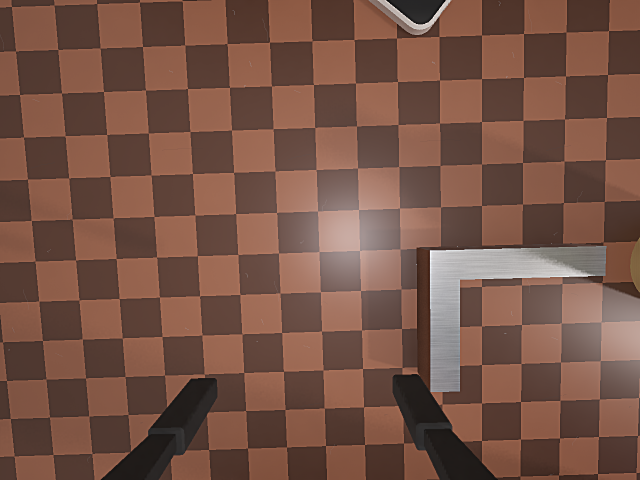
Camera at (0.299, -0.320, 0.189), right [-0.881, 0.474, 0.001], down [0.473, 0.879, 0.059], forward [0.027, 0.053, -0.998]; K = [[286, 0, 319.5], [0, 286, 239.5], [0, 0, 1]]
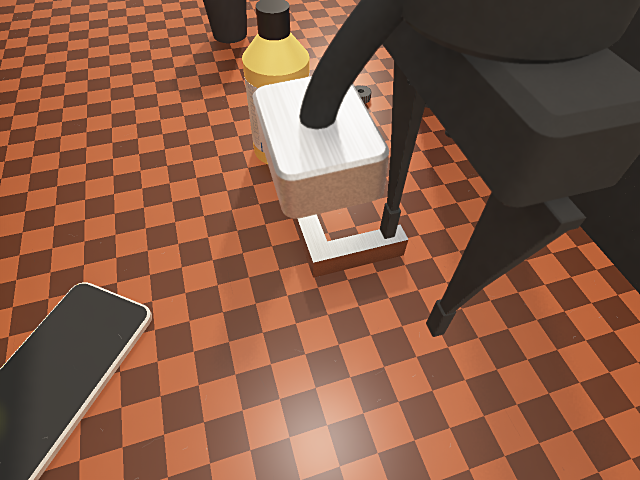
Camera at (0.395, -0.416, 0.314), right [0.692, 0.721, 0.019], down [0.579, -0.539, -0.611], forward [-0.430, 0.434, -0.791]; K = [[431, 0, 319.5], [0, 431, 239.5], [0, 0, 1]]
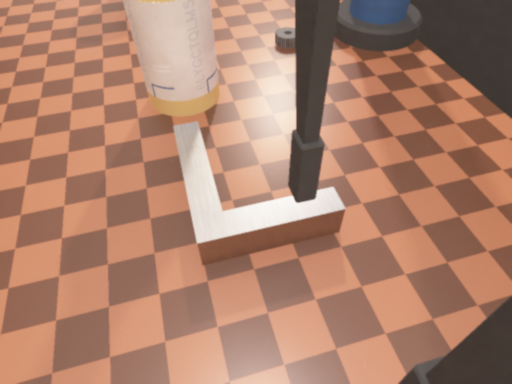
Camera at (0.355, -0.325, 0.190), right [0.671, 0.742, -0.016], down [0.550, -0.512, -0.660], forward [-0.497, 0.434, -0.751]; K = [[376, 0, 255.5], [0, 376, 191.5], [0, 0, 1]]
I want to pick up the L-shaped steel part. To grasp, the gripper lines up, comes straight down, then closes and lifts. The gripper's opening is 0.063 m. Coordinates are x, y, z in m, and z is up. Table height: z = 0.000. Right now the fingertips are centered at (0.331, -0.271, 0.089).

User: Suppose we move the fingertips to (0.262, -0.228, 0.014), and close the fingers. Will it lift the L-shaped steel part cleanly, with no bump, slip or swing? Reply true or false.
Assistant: true
